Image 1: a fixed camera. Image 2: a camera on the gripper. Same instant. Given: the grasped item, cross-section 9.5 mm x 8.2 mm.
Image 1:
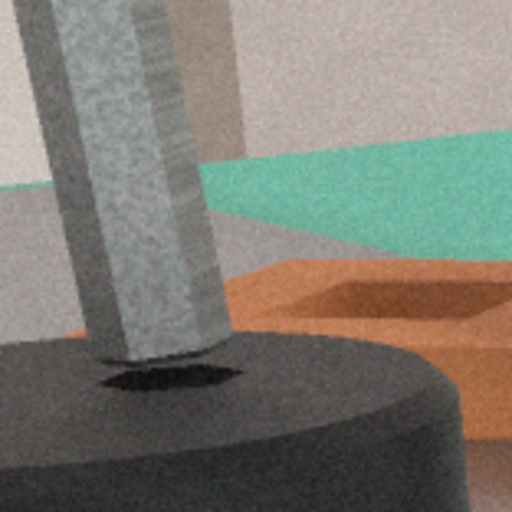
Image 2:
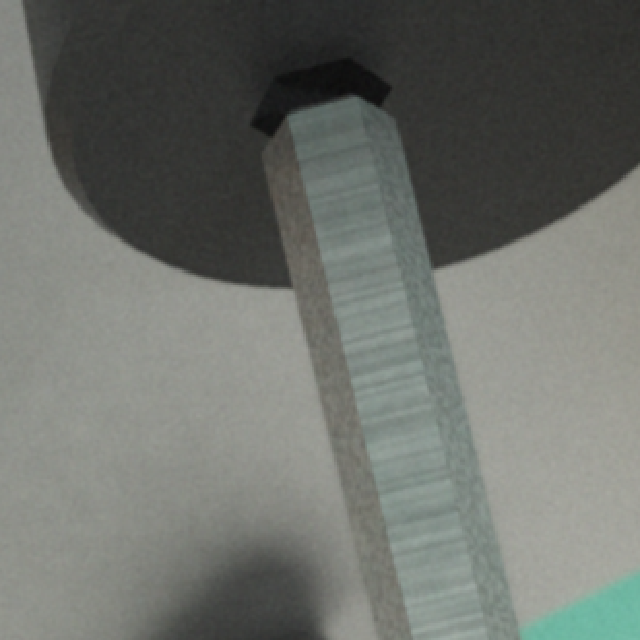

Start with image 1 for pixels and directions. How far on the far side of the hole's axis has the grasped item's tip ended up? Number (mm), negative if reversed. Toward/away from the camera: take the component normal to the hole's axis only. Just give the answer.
0.1
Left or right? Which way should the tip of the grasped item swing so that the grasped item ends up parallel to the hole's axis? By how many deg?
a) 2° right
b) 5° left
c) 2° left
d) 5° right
b
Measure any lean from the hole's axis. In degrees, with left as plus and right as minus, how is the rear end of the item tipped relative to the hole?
+5°
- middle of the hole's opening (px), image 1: (171, 377)
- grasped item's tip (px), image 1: (165, 355)
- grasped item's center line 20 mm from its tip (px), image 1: (101, 57)
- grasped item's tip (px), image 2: (326, 128)
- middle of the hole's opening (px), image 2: (321, 106)
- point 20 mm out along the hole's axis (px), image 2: (379, 376)
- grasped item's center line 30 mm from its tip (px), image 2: (427, 549)
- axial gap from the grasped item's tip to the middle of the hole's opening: 1.6 mm
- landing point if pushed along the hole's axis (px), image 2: (321, 107)
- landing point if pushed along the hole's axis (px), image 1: (168, 377)
